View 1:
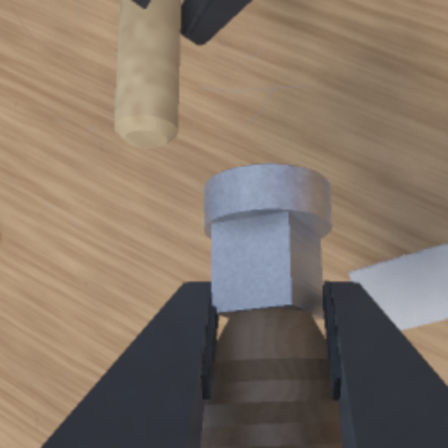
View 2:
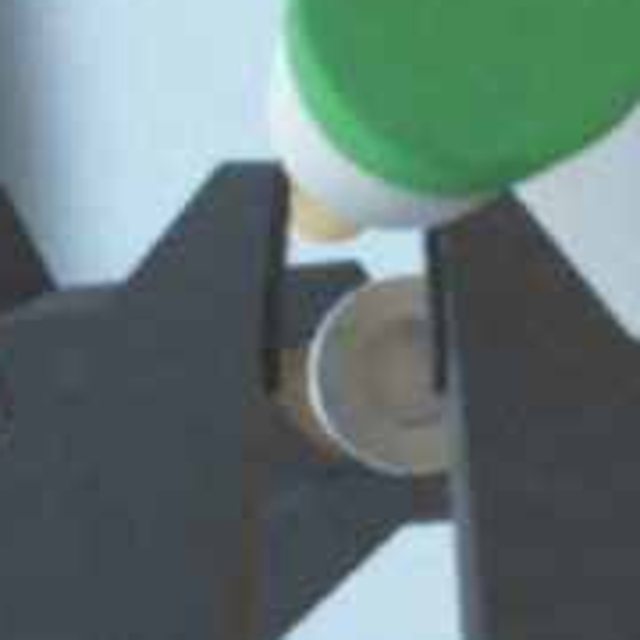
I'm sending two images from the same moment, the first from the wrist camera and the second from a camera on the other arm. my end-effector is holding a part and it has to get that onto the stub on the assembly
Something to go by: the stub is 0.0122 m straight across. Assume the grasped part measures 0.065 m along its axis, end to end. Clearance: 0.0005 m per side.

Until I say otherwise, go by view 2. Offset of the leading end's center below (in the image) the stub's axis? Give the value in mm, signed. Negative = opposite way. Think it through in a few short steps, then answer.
Leading end at (412, 372), stub at (328, 192)
Gap along the axis ≈ 10.3 mm
Pushed straight on, it lands at (426, 373)
Its miss has a component of 180.8 px toward the bottom of the picture
Scale that way ≈ 8.76 px/mm
Offset = 180.8 / 8.76 = 20.6 mm
Final answer: 20.6
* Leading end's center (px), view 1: (267, 188)
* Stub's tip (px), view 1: (146, 139)
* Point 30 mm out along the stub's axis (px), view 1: (140, 290)
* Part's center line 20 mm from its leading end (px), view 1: (269, 290)
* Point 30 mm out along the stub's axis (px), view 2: (308, 218)
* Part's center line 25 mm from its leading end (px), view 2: (386, 372)
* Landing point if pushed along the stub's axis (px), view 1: (266, 138)
